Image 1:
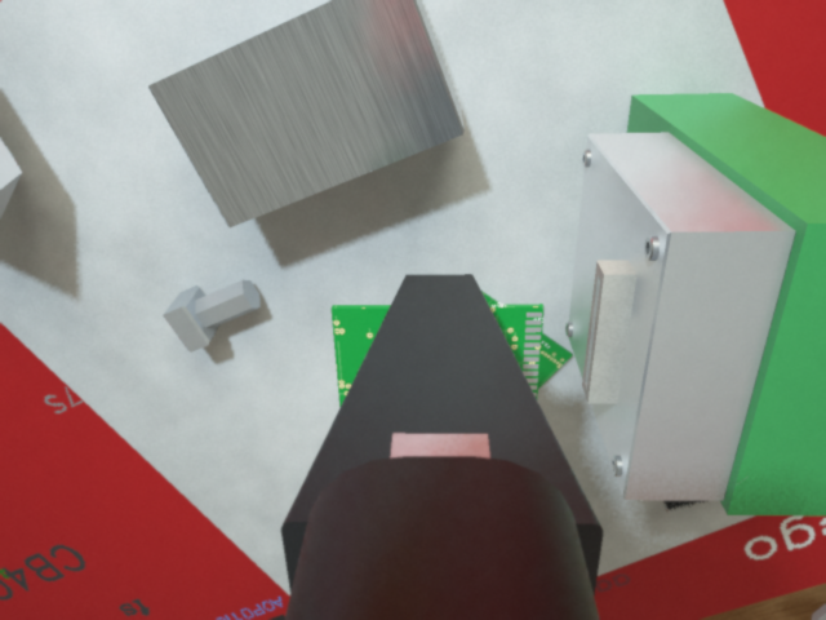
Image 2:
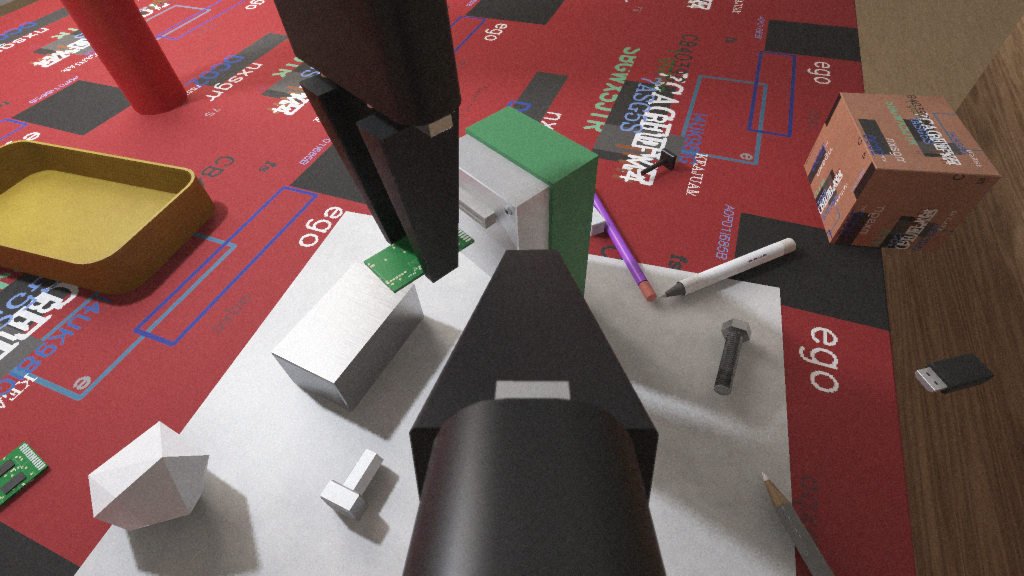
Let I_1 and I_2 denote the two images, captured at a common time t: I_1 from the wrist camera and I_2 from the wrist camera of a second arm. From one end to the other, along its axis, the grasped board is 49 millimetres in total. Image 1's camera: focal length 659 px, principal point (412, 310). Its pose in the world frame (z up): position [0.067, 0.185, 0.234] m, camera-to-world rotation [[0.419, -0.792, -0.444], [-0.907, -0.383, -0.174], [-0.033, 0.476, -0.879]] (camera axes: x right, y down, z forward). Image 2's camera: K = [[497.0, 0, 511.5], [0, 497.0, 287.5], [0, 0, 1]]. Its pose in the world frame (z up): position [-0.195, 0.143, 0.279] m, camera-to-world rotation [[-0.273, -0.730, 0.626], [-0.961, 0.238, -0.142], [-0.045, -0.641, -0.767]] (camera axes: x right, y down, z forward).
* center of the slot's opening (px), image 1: (592, 334)
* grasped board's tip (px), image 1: (540, 358)
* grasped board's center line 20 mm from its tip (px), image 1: (456, 358)
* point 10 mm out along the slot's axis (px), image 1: (548, 334)
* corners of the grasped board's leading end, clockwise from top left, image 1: (543, 303), (544, 306), (536, 408), (536, 404)
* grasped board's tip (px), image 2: (457, 227)
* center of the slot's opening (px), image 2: (465, 208)
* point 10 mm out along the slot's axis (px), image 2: (450, 217)
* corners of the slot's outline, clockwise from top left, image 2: (448, 194), (482, 219), (482, 223), (449, 198)
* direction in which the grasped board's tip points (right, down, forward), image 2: [0.74, -0.54, 0.40]
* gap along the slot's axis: 11.2 mm
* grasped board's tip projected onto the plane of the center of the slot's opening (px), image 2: (474, 217)
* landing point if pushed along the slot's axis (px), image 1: (587, 357)
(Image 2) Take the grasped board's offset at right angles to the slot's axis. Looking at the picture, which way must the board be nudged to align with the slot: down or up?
Up
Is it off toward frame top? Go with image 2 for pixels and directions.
No
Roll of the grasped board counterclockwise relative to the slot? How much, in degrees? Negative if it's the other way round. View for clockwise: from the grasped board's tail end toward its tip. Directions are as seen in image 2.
2
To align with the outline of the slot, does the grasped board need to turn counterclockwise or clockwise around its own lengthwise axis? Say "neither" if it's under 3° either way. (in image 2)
neither
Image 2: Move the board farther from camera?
Yes
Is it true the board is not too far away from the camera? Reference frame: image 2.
Yes
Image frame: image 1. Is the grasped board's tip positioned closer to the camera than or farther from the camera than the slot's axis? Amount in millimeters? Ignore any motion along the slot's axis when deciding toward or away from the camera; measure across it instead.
5.4 mm farther
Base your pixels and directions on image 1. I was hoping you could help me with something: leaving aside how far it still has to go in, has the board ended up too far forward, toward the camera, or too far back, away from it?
back
